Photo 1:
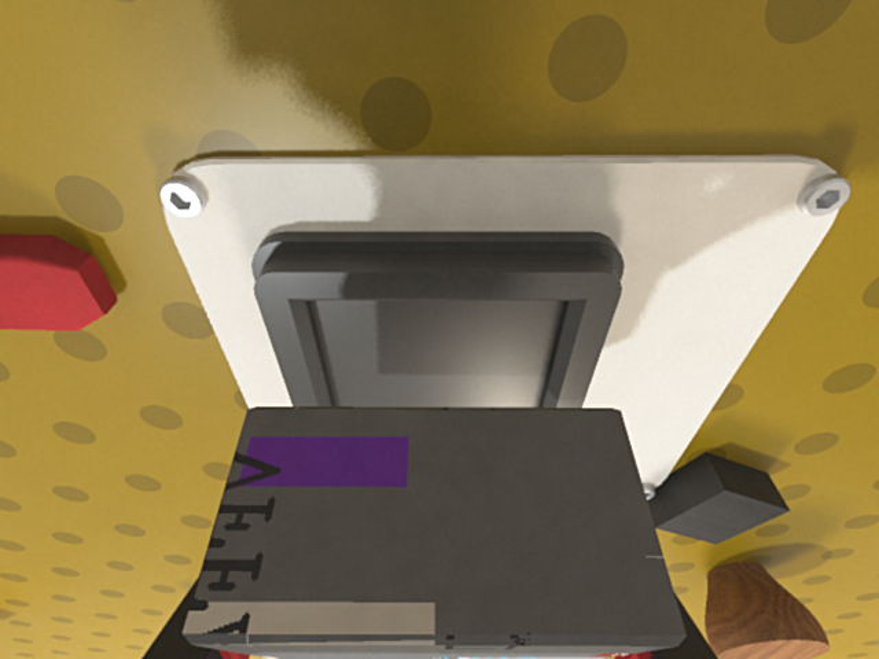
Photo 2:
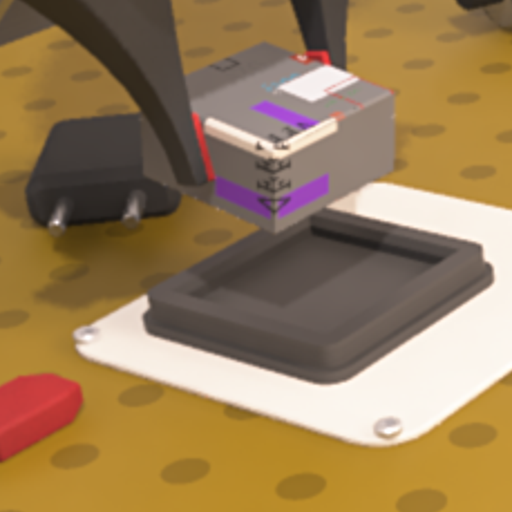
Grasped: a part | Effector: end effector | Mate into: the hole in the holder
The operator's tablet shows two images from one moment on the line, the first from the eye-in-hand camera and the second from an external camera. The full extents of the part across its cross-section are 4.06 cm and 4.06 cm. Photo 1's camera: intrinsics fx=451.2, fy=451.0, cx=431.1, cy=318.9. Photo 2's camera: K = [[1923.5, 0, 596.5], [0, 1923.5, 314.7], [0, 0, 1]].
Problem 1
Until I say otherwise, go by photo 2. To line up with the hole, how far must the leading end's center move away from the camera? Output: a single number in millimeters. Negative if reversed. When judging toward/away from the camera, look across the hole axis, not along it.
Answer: -6.9
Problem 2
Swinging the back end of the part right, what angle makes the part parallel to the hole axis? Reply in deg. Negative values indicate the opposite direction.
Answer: -6.7
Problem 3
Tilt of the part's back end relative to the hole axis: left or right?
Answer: Right
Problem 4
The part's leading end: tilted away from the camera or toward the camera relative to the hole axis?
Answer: Away
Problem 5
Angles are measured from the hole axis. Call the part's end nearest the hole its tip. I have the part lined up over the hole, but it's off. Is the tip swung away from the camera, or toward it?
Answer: Away from the camera.
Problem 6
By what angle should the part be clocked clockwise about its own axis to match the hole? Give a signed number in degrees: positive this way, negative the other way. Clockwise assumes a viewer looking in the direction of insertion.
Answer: -0.6
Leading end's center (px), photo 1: (433, 472)
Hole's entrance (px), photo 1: (436, 394)
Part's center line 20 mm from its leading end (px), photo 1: (433, 642)
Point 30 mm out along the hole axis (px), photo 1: (436, 555)
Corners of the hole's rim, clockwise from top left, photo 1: (302, 307), (572, 308), (533, 456), (340, 455)
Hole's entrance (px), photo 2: (316, 269)
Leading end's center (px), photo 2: (270, 175)
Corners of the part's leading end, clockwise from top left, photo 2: (148, 178), (266, 122), (389, 172), (274, 234)
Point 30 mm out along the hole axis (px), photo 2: (299, 151)
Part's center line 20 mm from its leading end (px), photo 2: (268, 97)
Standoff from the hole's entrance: 22.5 mm
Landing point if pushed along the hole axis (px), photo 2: (283, 262)
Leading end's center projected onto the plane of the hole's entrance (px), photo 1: (434, 358)
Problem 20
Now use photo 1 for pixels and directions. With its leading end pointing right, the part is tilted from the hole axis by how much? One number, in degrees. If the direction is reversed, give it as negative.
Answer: -0.4
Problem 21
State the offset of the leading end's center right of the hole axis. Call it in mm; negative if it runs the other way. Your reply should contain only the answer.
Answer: -0.5
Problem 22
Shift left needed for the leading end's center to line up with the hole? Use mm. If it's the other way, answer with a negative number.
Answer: -0.5
